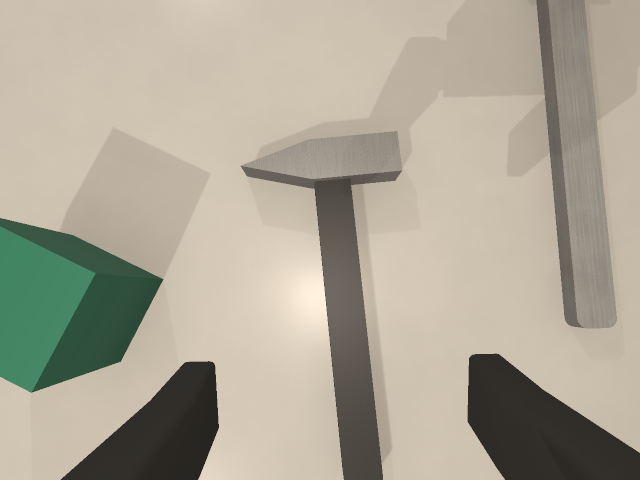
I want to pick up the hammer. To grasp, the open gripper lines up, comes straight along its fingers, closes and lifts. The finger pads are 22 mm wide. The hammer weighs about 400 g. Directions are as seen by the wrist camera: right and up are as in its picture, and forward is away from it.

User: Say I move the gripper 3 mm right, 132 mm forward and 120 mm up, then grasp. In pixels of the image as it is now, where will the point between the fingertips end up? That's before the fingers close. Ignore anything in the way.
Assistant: [336, 113]

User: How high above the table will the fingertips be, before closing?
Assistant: 30 mm

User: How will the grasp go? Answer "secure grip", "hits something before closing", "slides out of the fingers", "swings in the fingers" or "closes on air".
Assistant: closes on air

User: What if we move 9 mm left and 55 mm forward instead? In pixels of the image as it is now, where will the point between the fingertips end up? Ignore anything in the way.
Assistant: [315, 348]

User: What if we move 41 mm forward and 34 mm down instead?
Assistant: [337, 445]
